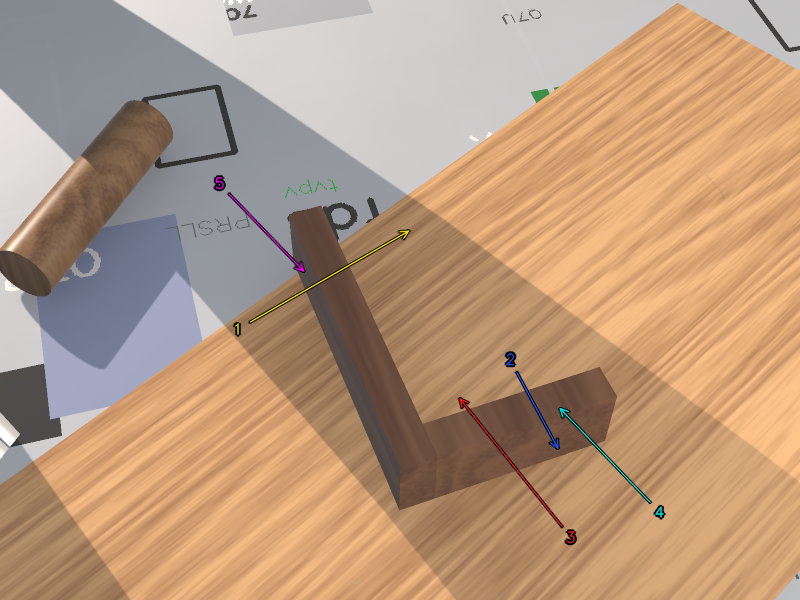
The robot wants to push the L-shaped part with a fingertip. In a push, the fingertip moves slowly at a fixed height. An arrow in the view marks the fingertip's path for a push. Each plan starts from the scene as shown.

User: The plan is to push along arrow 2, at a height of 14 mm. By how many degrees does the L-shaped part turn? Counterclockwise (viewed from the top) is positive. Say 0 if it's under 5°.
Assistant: -14

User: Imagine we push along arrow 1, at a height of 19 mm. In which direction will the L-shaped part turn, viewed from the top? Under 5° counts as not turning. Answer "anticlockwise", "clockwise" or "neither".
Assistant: clockwise

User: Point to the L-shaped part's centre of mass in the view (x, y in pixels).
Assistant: [412, 377]
